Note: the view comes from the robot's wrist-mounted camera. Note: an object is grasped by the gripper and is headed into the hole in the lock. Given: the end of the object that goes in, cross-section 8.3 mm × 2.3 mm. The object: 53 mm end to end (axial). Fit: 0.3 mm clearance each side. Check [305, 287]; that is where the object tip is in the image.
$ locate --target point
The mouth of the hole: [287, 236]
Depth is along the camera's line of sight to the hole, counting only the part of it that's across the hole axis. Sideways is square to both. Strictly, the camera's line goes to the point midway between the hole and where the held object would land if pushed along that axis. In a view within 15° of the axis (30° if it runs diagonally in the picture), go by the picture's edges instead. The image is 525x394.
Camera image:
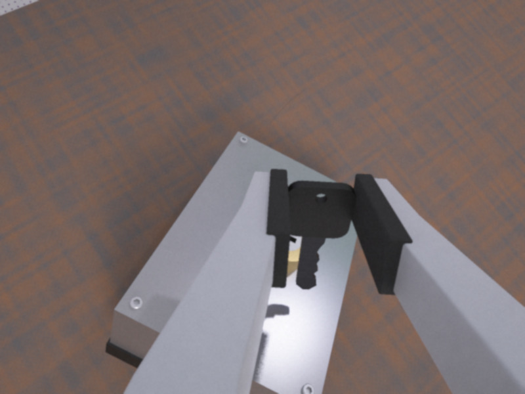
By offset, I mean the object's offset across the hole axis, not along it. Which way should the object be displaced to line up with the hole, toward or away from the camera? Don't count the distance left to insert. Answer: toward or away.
away
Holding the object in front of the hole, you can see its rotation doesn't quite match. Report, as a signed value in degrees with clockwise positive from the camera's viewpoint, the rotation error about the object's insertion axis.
-16 degrees
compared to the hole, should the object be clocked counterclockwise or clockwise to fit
clockwise
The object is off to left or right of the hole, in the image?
Right
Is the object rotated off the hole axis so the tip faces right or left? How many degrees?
right, 19°
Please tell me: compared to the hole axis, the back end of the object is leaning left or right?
left
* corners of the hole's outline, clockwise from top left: [279, 229], [296, 239], [295, 243], [277, 234]
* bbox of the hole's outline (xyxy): [277, 229, 296, 243]
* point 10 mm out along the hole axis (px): [295, 223]
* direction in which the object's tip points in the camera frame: [-0.03, 0.76, 0.65]
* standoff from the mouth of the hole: 0.7 mm
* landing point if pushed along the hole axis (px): [304, 287]
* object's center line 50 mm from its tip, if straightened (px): [368, 215]
